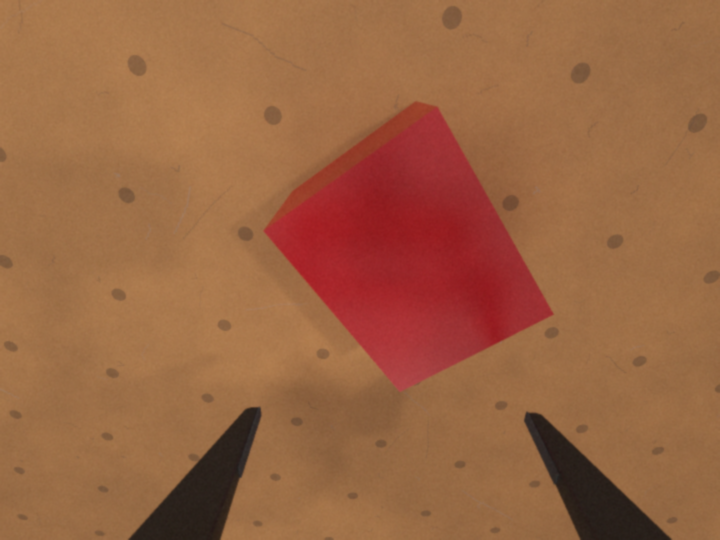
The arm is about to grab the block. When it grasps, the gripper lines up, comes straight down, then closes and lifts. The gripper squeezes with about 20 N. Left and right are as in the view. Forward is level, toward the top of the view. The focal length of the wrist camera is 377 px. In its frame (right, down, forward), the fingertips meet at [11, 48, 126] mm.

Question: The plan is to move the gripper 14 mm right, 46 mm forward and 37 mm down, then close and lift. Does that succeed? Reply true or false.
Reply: false
